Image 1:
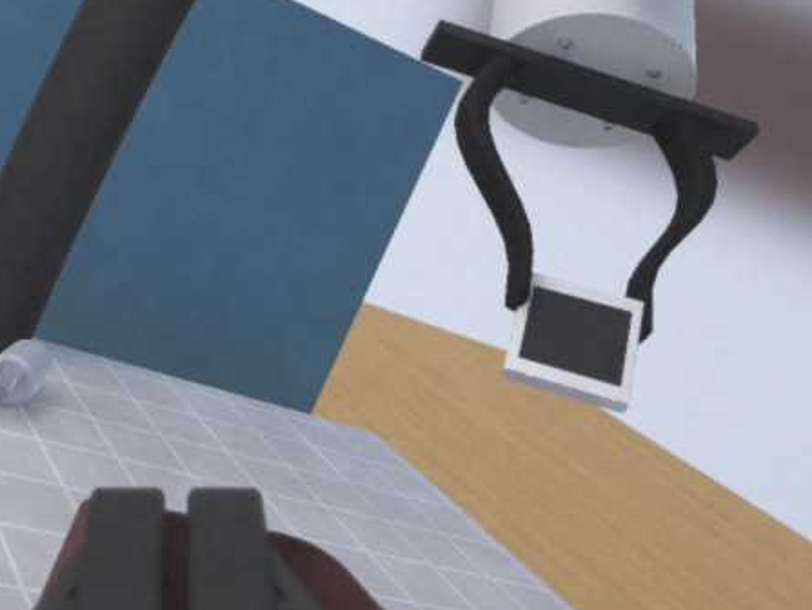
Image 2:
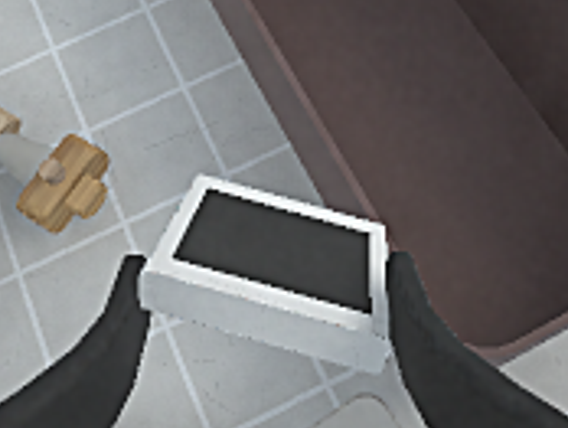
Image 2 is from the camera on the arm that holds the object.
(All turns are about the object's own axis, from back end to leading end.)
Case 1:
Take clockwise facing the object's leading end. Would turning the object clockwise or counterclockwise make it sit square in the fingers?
clockwise
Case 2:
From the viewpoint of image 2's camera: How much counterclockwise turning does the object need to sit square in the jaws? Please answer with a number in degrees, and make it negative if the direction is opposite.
+15
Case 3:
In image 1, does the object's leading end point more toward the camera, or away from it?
toward
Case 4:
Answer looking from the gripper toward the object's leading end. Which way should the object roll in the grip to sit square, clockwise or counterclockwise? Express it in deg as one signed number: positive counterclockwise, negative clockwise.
+15
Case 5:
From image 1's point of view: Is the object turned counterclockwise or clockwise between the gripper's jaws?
counterclockwise
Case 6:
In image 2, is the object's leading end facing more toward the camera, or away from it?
away
